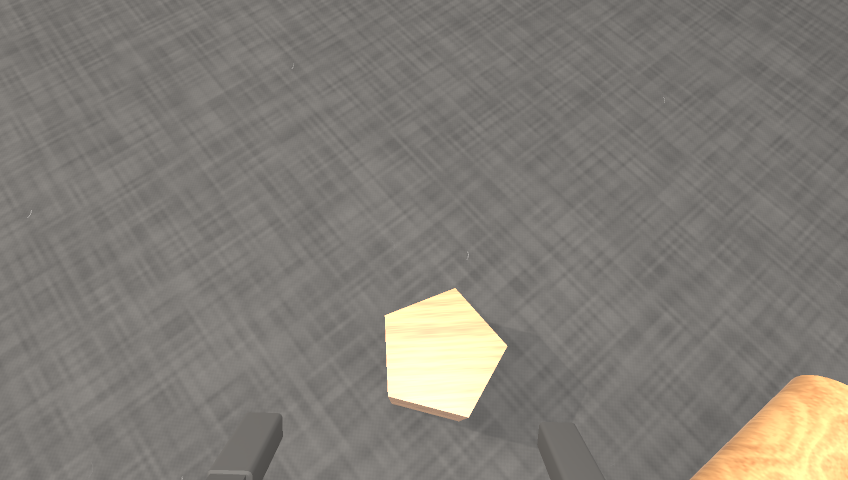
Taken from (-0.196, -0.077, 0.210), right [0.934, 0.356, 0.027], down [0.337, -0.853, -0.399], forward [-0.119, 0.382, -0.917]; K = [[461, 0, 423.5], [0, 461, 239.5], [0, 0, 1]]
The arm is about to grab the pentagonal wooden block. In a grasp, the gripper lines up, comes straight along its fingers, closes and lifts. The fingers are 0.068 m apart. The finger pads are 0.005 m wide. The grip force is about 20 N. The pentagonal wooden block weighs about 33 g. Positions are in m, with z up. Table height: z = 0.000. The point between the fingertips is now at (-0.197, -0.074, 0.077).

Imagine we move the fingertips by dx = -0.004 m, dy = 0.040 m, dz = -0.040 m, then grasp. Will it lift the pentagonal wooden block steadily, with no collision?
No.
